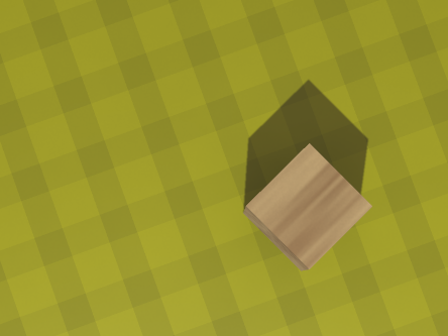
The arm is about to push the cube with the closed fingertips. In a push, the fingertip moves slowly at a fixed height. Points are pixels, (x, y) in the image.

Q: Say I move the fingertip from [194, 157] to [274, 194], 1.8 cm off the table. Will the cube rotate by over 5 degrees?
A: No.
